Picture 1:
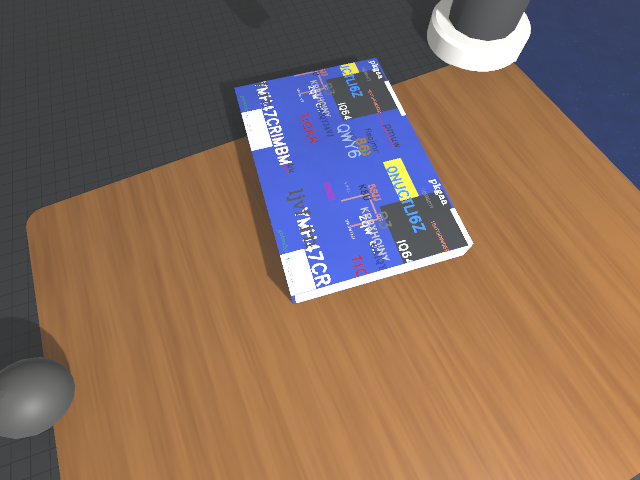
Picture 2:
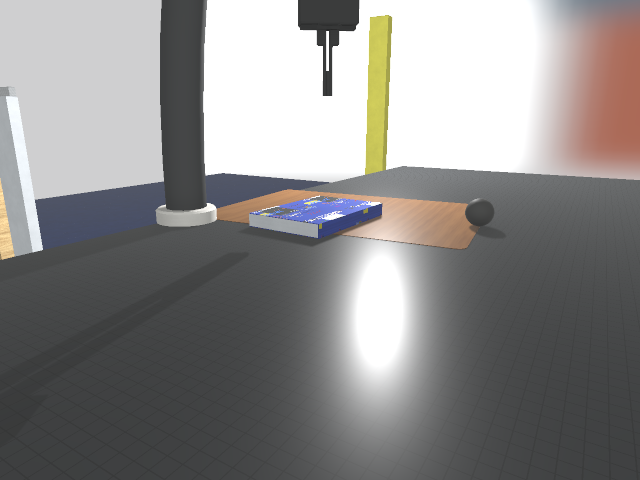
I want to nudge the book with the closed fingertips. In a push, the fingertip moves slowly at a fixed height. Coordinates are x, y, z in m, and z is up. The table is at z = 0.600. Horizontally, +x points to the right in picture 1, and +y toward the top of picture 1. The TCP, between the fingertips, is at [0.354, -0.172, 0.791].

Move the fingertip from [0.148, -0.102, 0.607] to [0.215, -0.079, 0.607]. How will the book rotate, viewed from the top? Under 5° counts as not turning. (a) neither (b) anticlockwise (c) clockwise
a
